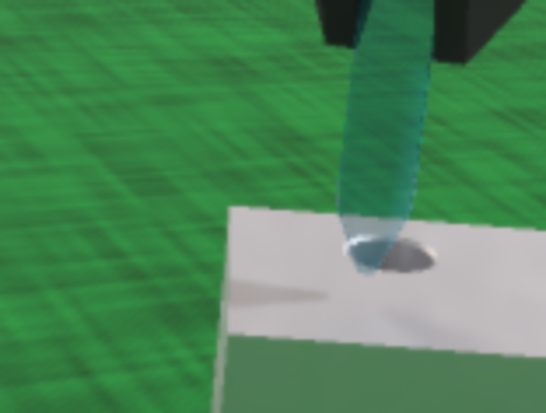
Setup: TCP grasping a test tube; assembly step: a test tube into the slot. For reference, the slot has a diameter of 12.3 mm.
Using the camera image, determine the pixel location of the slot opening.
(390, 253)
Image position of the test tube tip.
(365, 271)
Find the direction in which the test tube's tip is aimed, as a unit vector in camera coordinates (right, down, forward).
[-0.11, 0.97, 0.24]
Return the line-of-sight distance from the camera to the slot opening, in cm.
26.2 cm
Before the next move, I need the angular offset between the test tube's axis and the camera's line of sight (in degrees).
72 deg
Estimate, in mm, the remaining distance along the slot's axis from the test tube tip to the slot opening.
4 mm
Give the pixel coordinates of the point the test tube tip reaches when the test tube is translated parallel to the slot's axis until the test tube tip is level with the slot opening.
(362, 296)
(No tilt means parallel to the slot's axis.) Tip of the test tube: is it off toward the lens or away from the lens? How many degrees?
Toward the lens, 5°
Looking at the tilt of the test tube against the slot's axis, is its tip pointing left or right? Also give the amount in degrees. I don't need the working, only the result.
0 deg
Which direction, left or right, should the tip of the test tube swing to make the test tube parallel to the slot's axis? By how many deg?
0 deg
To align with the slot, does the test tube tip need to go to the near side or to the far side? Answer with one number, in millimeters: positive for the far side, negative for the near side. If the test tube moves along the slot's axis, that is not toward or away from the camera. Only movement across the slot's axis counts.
16
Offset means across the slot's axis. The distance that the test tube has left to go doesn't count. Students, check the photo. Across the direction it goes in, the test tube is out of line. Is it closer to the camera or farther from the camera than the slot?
Closer
